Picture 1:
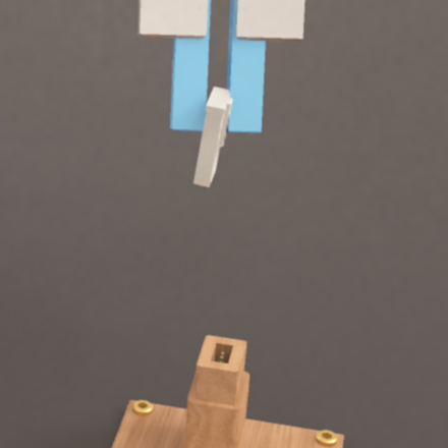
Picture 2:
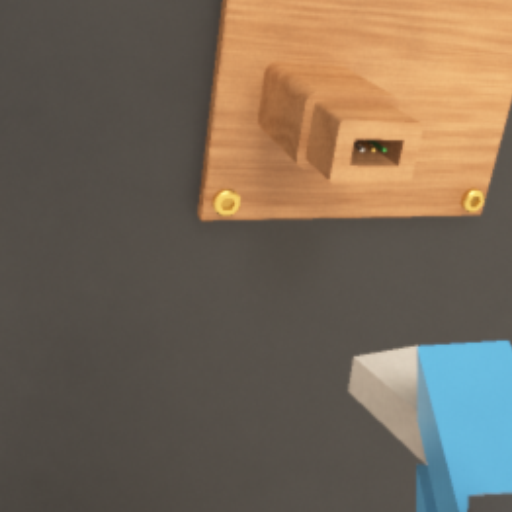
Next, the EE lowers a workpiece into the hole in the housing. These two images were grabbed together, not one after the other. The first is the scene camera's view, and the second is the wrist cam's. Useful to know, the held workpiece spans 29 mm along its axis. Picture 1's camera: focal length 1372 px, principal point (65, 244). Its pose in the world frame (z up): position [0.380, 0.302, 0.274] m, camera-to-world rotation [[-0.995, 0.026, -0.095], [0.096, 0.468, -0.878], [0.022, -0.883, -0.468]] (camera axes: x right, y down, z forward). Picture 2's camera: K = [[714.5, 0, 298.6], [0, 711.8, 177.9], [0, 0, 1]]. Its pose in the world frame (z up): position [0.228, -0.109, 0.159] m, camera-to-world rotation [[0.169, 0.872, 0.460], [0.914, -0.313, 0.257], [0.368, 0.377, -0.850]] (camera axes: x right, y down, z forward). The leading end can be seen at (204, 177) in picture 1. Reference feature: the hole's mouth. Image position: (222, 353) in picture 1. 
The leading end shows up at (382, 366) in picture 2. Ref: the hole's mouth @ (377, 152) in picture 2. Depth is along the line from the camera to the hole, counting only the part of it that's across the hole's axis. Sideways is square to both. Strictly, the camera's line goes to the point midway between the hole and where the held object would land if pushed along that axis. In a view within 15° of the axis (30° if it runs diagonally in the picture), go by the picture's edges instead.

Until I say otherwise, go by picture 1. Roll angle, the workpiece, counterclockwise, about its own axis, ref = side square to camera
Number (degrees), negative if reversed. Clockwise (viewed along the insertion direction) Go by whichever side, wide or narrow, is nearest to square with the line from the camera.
-6
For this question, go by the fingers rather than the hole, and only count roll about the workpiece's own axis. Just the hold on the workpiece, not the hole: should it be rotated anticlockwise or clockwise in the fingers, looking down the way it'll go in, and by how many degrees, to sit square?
Anticlockwise, 15°
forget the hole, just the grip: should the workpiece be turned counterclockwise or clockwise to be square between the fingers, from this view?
counterclockwise
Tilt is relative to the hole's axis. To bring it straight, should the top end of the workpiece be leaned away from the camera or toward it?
Lean it 8 degrees away from the camera.
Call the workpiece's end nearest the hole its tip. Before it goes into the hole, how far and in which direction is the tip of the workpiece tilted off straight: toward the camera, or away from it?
8° away from the camera
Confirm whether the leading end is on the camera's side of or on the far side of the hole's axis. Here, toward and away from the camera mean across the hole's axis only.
far side
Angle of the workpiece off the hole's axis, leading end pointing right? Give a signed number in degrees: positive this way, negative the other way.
-5
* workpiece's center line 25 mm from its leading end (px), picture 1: (217, 109)
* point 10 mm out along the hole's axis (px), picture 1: (224, 326)
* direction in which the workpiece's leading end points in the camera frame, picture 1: [-0.09, 0.80, 0.59]
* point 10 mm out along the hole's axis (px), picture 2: (401, 171)
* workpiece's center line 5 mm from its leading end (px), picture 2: (405, 386)
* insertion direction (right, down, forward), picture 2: [-0.37, -0.38, 0.85]
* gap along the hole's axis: 49.2 mm
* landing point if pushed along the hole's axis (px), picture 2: (262, 212)
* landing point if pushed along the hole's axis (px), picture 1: (194, 312)
